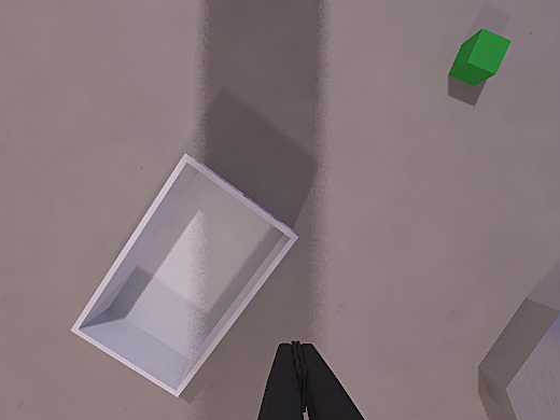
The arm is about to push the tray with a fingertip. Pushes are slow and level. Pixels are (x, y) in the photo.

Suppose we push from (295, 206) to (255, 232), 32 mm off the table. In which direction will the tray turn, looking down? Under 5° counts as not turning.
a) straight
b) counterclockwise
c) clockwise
a
